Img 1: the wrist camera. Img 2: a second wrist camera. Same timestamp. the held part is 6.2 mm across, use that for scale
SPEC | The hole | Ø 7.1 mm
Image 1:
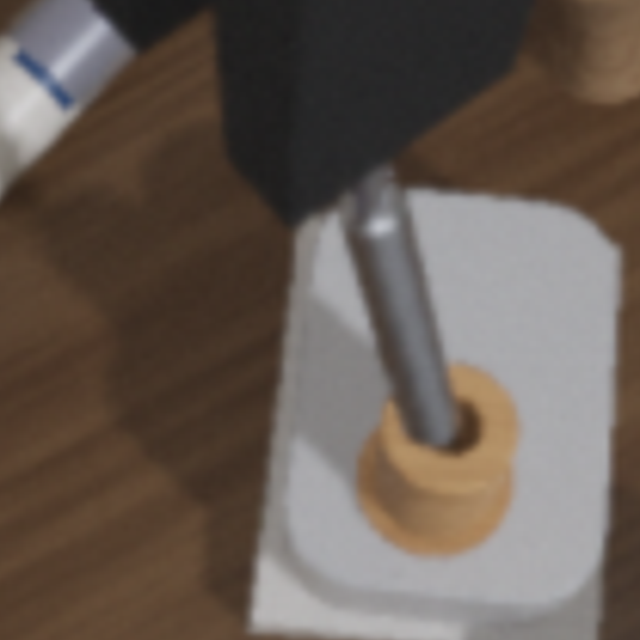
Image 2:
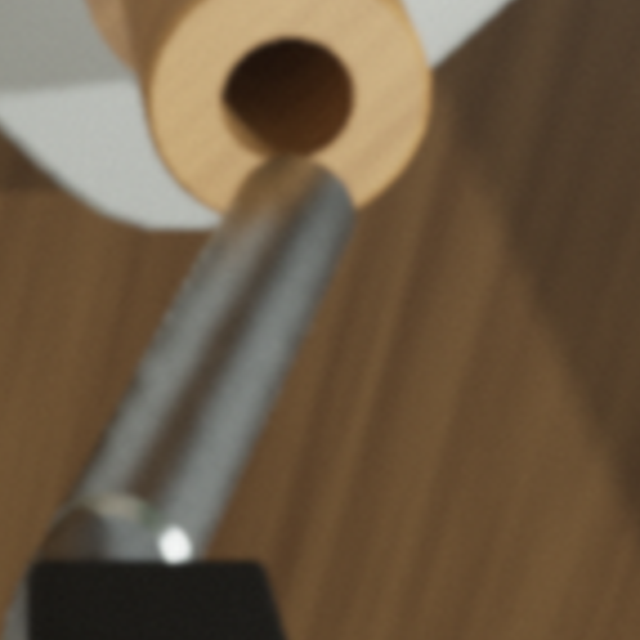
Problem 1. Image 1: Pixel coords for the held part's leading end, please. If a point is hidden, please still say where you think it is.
(431, 424)

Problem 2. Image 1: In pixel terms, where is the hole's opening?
(450, 425)

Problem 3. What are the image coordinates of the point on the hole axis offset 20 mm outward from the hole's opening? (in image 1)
(467, 366)

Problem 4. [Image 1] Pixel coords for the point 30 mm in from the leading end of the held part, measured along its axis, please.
(385, 255)

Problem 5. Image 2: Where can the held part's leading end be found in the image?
(297, 207)

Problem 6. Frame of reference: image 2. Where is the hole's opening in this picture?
(287, 99)

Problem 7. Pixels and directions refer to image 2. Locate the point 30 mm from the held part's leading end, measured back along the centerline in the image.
(158, 479)

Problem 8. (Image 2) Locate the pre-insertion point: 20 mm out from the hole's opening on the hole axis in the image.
(338, 260)

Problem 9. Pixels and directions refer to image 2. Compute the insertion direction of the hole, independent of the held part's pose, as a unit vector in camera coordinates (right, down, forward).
[-0.01, -0.38, 0.93]

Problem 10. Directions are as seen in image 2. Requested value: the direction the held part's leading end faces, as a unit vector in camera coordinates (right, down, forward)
[0.30, -0.36, 0.88]

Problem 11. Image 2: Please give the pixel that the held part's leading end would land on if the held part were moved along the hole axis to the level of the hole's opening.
(281, 156)

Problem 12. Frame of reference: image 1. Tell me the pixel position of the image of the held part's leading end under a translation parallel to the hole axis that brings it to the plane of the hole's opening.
(426, 442)

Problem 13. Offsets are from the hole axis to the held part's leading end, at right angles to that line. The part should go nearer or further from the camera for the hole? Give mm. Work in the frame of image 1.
Further, 2.5 mm.

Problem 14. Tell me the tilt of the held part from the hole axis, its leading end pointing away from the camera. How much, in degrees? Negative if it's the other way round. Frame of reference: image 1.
-11

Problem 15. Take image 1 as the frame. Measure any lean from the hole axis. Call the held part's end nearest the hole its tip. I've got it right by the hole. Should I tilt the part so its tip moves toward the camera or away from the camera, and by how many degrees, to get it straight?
Tip away from the camera, 11°

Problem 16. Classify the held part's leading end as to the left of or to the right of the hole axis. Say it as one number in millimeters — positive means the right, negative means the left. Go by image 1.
-2.0

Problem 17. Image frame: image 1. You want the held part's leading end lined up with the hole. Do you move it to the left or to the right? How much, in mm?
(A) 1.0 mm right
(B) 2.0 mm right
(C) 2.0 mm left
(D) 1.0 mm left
B

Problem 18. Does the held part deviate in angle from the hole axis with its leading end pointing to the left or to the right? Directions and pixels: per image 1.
right

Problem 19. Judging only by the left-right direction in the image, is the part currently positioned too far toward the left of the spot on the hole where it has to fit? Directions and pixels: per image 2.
Yes

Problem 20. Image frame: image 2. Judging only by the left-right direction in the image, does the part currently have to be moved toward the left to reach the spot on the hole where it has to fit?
No
